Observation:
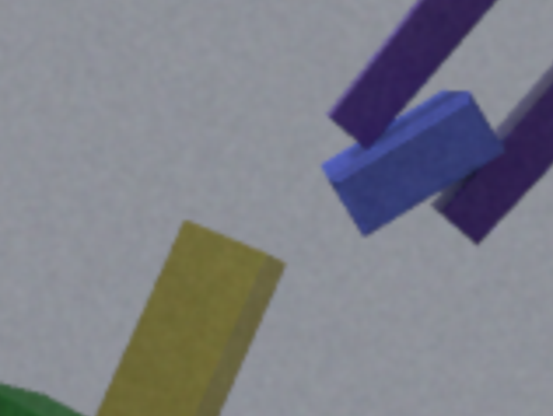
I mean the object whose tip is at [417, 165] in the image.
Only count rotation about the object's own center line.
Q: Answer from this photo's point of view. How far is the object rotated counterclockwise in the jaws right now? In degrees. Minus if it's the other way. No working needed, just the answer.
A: -17.7
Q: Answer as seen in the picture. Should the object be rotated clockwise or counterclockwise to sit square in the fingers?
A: counterclockwise
